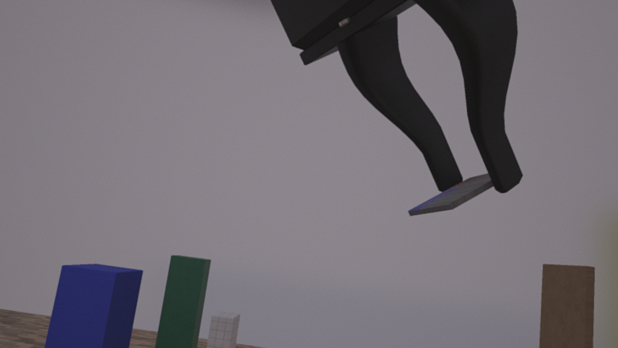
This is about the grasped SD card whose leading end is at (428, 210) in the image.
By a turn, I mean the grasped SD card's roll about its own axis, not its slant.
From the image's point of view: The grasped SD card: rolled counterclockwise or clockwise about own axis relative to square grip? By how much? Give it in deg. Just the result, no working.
8° counterclockwise

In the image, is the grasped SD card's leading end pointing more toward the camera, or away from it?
toward

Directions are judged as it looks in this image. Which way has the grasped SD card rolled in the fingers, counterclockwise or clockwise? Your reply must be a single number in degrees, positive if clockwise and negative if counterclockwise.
-8

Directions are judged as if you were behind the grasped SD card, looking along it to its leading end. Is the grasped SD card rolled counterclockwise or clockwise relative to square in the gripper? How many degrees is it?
8° clockwise
